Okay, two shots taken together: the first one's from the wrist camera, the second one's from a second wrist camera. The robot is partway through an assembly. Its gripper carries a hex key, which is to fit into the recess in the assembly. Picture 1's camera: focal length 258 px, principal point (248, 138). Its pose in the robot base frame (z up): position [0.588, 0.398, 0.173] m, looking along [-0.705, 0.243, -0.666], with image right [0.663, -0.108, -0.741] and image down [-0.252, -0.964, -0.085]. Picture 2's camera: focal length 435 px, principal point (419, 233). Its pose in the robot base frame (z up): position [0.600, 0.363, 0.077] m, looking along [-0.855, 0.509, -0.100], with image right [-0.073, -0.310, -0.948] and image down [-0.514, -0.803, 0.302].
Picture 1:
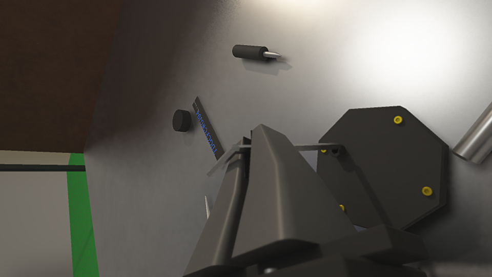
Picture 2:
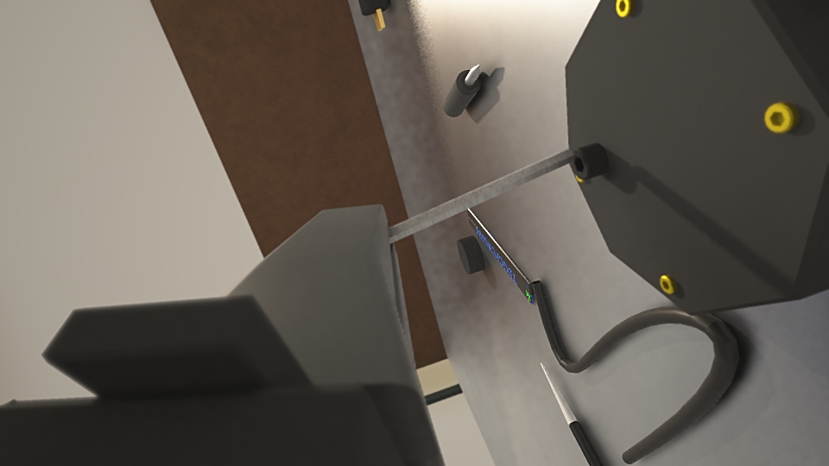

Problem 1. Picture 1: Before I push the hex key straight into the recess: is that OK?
No. Tilt the hex key's rear end 5.6 deg toward the top of the picture and 5.4 deg toward the viewer, pivoting on its tip. Twist it 8.8 deg clockwise, as seen from its rear end. Shift the hex key 2.9 mm toward the bottom of the picture and 2.3 mm away from the viewer. Then push it straight in.
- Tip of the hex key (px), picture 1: (337, 146)
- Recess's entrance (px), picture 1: (334, 150)
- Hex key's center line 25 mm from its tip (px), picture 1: (311, 147)
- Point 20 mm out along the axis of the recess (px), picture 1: (317, 148)
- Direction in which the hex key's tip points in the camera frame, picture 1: [0.81, -0.01, 0.59]
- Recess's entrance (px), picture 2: (578, 164)
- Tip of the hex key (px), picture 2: (571, 154)
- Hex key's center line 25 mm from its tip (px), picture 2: (487, 191)
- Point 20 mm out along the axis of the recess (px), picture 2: (511, 186)
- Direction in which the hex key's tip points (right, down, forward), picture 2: [0.91, -0.41, 0.03]
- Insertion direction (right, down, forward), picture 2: [0.95, -0.30, 0.10]
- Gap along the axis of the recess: 2.0 mm
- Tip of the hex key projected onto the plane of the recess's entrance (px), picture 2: (578, 152)
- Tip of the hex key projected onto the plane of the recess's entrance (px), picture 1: (338, 146)
